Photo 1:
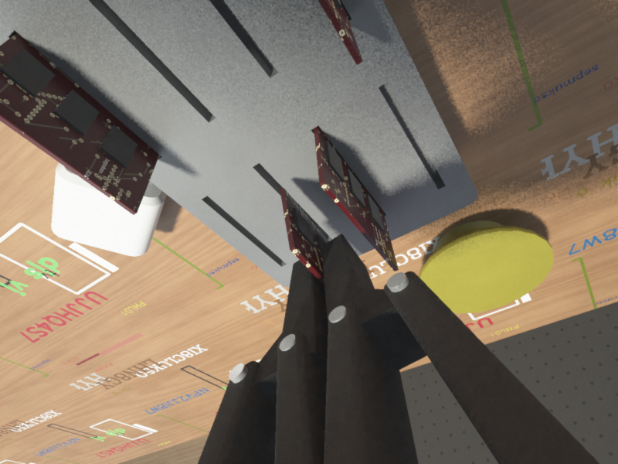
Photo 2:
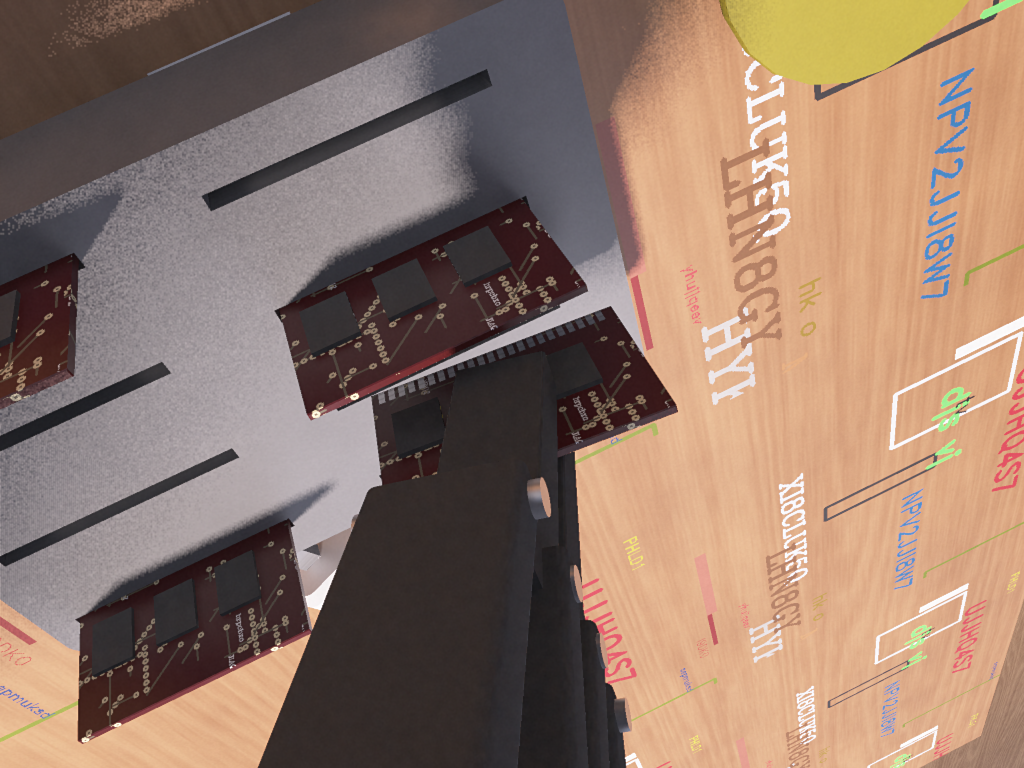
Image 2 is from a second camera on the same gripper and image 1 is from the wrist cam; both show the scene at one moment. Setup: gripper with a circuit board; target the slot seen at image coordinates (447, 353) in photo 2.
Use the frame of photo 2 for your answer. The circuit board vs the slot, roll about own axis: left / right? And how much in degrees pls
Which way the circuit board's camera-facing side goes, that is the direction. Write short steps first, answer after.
Across its leading end, its midline runs from (375, 398) to (609, 309)
Matched to the slot, that would run from (376, 400) to (608, 307)
So it's rolled about 1° right
So: right, 1°
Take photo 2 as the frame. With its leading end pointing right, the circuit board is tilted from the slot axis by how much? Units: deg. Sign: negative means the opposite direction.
5
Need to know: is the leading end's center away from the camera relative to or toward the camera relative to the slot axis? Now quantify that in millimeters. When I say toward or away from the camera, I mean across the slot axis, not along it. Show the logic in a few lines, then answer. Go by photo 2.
Photo 2: leading end at (492, 353), slot at (447, 353)
Photo 1: leading end at (319, 232), slot at (297, 207)
Let g be the gap along the axis, d the offset away from photo 2's camera, and s the offset to the right in photo 2
s ≈ 7.8 mm
In photo 2 it looks 3.6 mm out along the axis: 0.66 g + 0.75 d - 0.03 s = 3.6
In photo 1 it looks 8.2 mm across the axis (right is positive): -0.8 d + 0.6 s = 8.2
Solving: g = 10.8 mm, d = -4.4 mm
So: toward, 4.4 mm
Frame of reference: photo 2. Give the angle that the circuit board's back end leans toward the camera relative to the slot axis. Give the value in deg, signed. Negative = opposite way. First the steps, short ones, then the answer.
Leading end at (492, 353)
10 mm back along its center line: (502, 381)
If it were straight, that would be at (509, 386)
The difference has a component of 7.1 px toward the camera
At about 3.91 px/mm, that's 7.1 / 3.91 = 1.8 mm
Its back end leans asin(1.8 / 10) = 10° that way, so its leading end points away from the camera
So: 10
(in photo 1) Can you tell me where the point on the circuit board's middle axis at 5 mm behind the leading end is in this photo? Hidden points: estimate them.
(321, 240)
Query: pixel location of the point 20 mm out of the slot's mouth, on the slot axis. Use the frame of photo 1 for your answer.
(298, 244)
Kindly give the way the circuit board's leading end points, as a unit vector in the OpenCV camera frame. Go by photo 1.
[-0.14, -0.57, 0.81]
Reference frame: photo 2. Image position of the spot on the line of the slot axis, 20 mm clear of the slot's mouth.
(478, 417)
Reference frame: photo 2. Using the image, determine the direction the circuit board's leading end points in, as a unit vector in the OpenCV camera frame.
[-0.20, -0.52, 0.83]
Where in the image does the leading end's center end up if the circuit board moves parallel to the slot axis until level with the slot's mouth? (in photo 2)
(474, 321)
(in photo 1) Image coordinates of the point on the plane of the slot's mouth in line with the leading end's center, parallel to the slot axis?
(317, 213)
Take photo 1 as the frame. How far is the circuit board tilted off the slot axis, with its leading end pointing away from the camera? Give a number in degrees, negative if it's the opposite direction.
10
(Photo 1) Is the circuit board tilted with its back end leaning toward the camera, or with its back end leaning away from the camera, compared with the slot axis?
toward
